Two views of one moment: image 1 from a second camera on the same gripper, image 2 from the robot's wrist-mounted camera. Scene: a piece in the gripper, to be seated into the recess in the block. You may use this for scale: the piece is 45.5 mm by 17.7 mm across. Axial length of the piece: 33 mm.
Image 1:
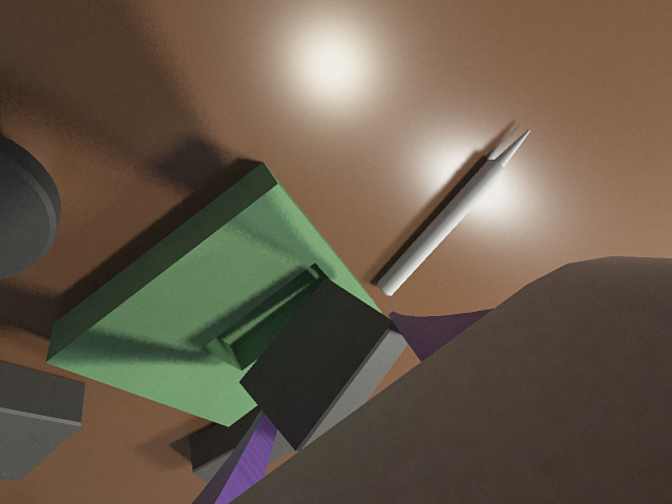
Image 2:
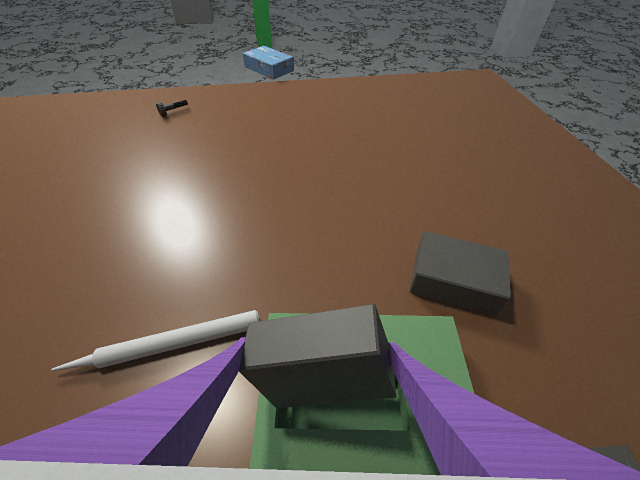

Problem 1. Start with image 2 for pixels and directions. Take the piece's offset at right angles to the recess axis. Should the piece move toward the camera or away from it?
toward
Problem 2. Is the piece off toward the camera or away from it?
away
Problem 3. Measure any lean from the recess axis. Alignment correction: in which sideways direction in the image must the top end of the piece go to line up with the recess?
Right
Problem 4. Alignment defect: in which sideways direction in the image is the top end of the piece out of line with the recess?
Left
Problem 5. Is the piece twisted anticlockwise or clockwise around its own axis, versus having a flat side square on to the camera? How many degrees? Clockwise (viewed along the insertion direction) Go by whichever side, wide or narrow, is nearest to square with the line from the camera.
clockwise, 31°
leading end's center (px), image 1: x=295, y=335
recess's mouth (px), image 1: x=276, y=320
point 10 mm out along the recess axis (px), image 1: x=284, y=339
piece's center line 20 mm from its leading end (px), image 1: x=331, y=368
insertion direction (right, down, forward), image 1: [-0.40, -0.56, 0.72]
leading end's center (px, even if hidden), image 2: x=334, y=380
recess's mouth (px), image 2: x=341, y=397
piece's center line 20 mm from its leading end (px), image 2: x=318, y=354
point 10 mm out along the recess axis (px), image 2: x=343, y=388
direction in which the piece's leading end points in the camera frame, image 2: [0.30, 0.70, 0.65]
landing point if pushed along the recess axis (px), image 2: x=333, y=388
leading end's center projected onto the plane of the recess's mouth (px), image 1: x=287, y=319
